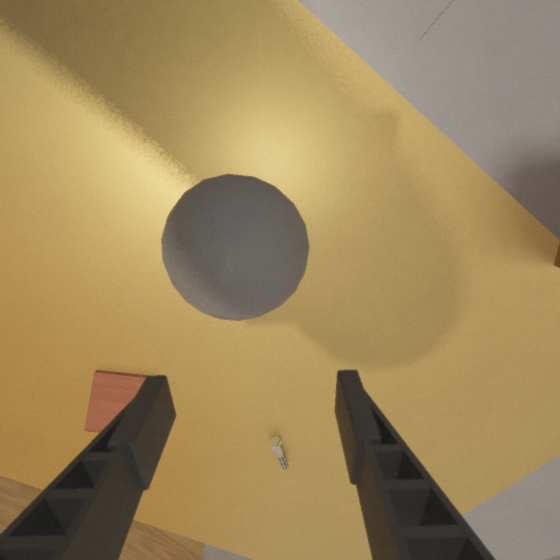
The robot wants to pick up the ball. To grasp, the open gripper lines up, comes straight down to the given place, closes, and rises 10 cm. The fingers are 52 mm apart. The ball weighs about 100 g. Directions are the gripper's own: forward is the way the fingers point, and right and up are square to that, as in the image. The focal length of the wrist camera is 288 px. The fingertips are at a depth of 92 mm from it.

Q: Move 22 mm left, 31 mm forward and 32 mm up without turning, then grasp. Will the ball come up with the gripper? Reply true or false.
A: false

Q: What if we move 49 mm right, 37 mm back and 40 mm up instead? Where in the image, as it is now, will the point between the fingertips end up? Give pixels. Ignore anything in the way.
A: (556, 374)

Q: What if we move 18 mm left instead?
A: (197, 395)

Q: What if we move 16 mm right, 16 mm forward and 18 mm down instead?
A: (299, 394)

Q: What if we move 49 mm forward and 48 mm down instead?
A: (266, 390)
